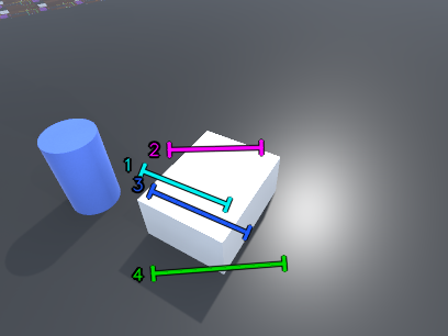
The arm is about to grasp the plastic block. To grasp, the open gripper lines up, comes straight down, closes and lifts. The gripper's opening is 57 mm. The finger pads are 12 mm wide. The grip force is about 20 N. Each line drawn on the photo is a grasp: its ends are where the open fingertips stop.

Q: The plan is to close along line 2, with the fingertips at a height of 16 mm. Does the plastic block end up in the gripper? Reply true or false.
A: false
